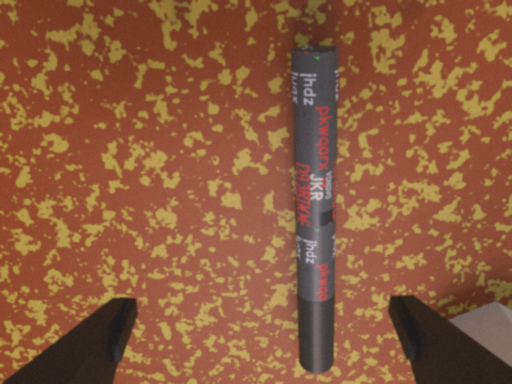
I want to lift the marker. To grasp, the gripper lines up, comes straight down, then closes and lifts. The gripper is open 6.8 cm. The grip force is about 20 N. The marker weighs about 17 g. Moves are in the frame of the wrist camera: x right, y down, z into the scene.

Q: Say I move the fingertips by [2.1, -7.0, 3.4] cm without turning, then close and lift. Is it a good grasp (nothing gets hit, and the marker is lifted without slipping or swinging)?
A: Yes

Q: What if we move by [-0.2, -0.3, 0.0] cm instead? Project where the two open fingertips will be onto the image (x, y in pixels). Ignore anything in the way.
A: [128, 295] and [379, 293]

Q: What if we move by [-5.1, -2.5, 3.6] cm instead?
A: [20, 207] and [213, 205]
